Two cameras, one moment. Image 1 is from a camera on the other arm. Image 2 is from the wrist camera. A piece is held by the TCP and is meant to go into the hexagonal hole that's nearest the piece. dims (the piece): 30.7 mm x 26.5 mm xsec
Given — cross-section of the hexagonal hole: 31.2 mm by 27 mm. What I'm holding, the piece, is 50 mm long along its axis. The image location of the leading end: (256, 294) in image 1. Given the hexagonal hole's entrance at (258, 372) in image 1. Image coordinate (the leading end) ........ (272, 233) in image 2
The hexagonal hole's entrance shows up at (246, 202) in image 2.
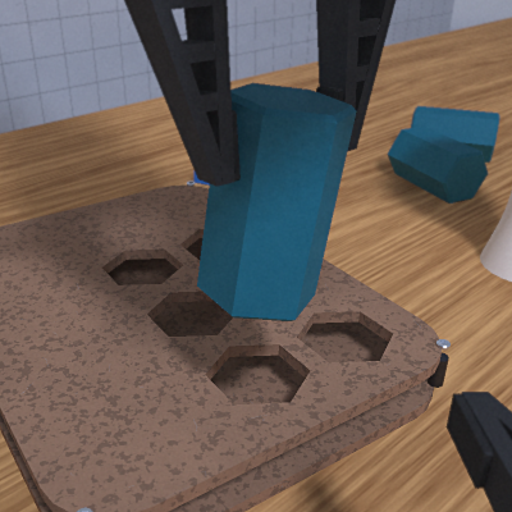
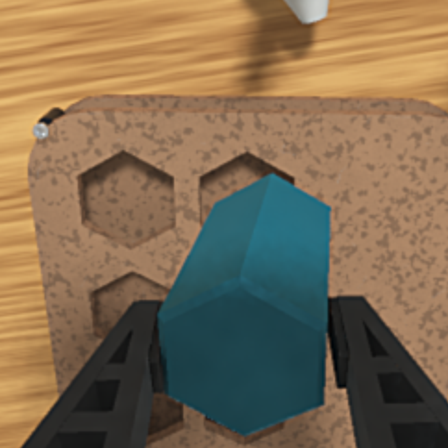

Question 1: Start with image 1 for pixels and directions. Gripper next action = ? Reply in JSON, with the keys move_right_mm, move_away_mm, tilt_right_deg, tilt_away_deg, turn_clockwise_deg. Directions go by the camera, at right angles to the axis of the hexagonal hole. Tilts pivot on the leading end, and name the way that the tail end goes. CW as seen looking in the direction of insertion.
{"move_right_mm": 1.0, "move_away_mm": 9.1, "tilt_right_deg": -8, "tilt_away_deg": -3, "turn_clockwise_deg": 2}
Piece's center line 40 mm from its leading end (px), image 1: (282, 141)
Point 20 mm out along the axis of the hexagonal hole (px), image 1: (259, 316)
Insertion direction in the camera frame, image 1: [0.01, 0.85, 0.52]
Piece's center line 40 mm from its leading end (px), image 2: (249, 330)
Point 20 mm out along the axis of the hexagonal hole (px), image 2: (246, 234)
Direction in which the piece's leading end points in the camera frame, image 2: [0.12, -0.35, 0.93]
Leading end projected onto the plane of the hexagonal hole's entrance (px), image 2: (268, 180)
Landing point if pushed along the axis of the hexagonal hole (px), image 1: (254, 392)
